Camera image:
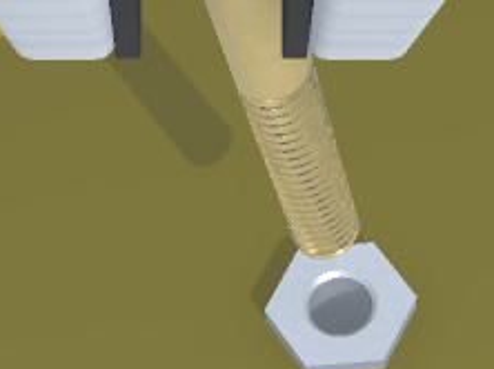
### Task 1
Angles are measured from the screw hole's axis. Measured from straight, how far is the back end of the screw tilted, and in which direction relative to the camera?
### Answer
5°, away from the camera
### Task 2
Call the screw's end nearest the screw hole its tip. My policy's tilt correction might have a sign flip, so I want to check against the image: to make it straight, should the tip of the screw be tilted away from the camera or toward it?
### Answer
The tip should be tilted away from the camera.
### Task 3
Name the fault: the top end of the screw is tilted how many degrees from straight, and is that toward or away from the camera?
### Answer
5 degrees away from the camera
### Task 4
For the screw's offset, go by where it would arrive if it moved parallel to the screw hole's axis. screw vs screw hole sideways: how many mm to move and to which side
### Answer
1.0 mm, right
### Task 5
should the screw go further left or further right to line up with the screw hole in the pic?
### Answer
further right
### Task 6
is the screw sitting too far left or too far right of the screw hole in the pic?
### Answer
too far left
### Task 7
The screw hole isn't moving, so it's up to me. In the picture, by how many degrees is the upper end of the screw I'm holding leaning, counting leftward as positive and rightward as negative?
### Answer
10°
